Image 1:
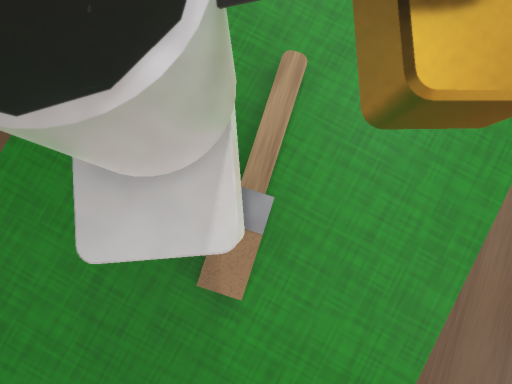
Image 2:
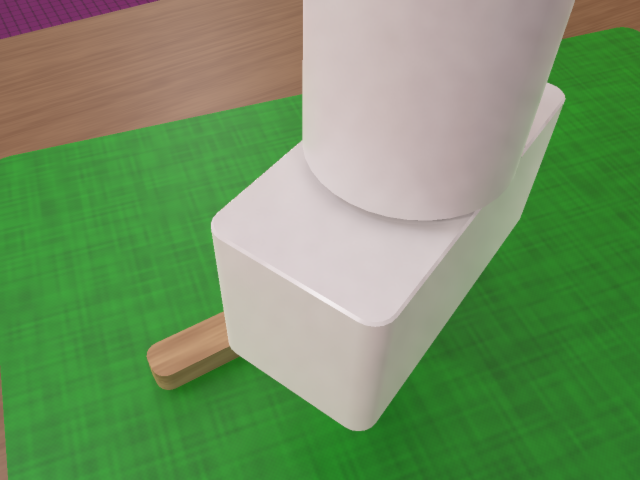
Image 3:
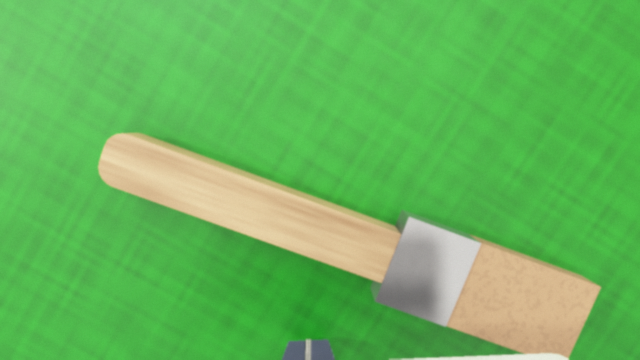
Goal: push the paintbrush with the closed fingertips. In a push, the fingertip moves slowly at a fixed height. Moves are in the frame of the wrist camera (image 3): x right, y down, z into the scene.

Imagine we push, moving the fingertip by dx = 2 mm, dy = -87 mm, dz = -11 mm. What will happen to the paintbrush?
It slides, and turns clockwise by about 35° (seen from above).
